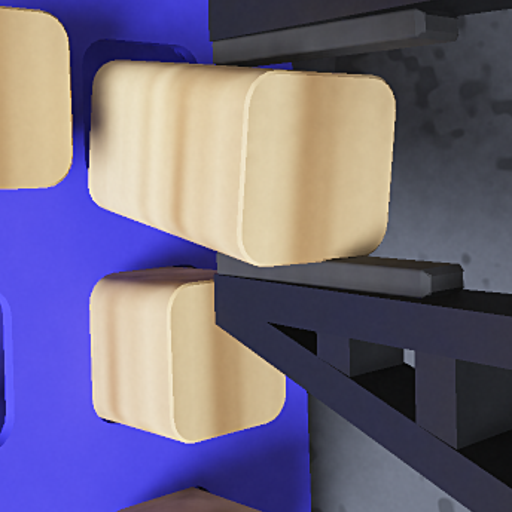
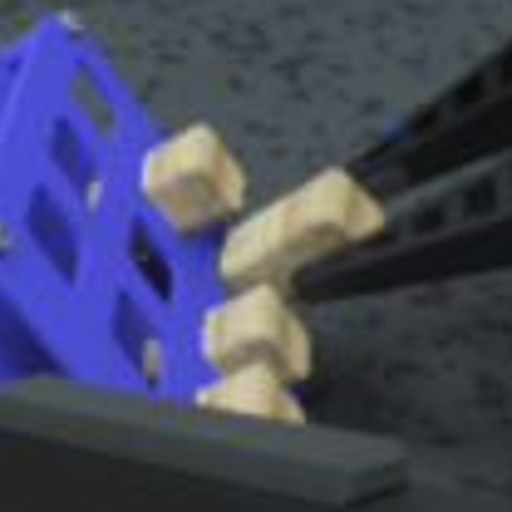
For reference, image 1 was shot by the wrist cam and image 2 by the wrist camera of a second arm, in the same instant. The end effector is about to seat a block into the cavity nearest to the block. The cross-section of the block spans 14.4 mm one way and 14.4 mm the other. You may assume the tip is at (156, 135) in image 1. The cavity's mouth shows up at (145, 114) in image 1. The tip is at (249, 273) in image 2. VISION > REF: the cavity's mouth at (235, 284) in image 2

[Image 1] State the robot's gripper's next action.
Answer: Swing the block's back end 8° toward the top of the picture and 9° away from the viewer, pivoting on its tip. Shift the block 2.3 mm toward the top of the picture and 2.4 mm away from the viewer. Then push it straight in.
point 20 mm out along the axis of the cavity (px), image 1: (281, 97)
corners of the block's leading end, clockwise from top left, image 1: (92, 58), (222, 65), (215, 205), (86, 210)
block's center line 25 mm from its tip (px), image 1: (313, 167)
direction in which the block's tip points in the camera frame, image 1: [-0.54, -0.12, 0.84]
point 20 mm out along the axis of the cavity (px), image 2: (325, 240)
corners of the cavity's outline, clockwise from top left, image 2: (216, 235), (258, 290), (255, 335), (211, 277)
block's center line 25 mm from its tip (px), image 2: (351, 214)
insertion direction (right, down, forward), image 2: [-0.78, 0.47, 0.41]
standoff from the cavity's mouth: 4.7 mm
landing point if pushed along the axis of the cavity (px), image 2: (228, 283)
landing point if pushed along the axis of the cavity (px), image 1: (128, 138)
